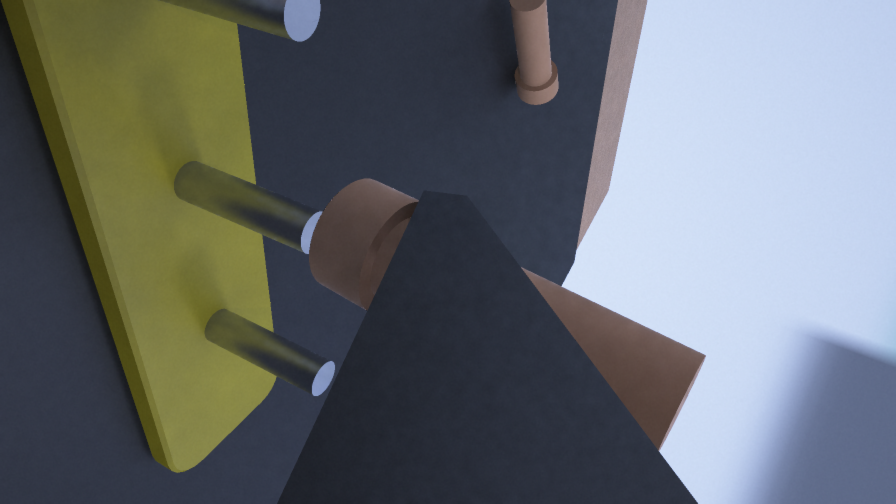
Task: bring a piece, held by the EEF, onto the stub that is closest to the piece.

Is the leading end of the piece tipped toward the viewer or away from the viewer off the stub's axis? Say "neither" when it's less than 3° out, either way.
Away
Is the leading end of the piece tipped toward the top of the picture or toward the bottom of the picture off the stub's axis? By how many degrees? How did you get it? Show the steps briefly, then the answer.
Leading end at (349, 232)
50 mm back along its center line: (614, 369)
If it were straight, that would be at (628, 346)
The difference has a component of 26.9 px toward the bottom of the picture
At about 6.91 px/mm, that's 26.9 / 6.91 = 3.9 mm
Its tail end leans asin(3.9 / 50) = 4° that way, so its leading end points toward the top of the picture
Answer: Up, 4°
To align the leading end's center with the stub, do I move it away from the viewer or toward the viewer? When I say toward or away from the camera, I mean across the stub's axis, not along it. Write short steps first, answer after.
Leading end at (349, 232), stub at (315, 232)
Gap along the axis ≈ 11.9 mm
Pushed straight on, it lands at (295, 210)
Its miss has a component of 26.8 px toward the viewer
Scale that way ≈ 2.92 px/mm
Offset = 26.8 / 2.92 = 9.2 mm
Answer: Away
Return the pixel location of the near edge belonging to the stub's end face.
(303, 228)
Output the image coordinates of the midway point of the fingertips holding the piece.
(436, 251)
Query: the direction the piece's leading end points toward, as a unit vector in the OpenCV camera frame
[-0.81, -0.40, 0.42]
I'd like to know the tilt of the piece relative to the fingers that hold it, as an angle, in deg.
55°
